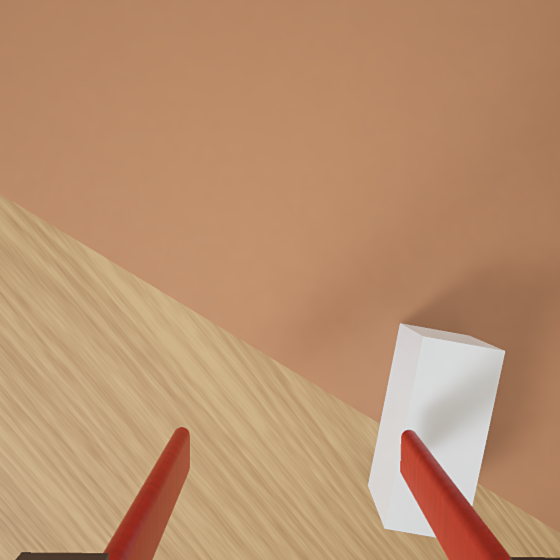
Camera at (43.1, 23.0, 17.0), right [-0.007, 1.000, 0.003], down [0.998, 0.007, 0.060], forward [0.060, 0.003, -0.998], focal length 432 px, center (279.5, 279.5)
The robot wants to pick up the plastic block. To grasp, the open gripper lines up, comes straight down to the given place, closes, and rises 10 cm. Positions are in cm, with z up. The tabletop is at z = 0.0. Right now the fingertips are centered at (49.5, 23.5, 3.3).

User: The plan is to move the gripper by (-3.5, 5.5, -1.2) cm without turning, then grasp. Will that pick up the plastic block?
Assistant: Yes
